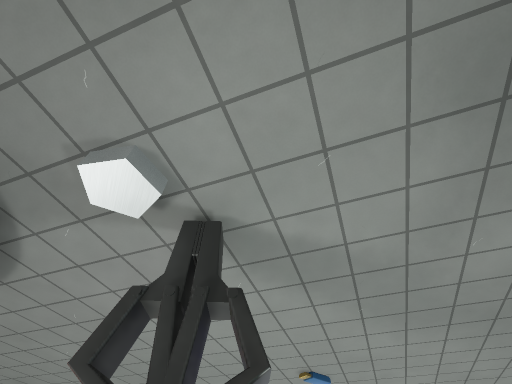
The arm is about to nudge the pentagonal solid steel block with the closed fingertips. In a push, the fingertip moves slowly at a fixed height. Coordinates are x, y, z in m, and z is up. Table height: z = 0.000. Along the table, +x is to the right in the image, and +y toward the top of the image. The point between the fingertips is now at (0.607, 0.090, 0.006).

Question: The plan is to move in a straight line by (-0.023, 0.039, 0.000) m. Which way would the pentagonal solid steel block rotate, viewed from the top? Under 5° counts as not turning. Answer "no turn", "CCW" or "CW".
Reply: CCW
